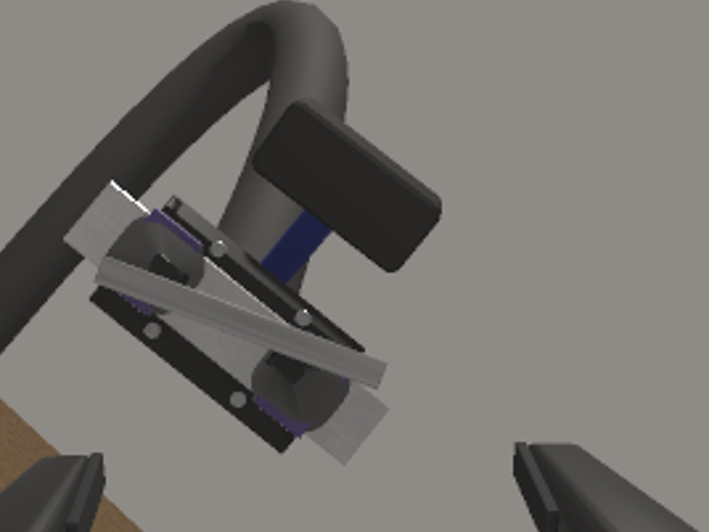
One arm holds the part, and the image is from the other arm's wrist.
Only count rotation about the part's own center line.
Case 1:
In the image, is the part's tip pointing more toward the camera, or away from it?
toward
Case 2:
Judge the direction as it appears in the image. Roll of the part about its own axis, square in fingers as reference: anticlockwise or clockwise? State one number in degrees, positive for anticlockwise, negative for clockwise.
18
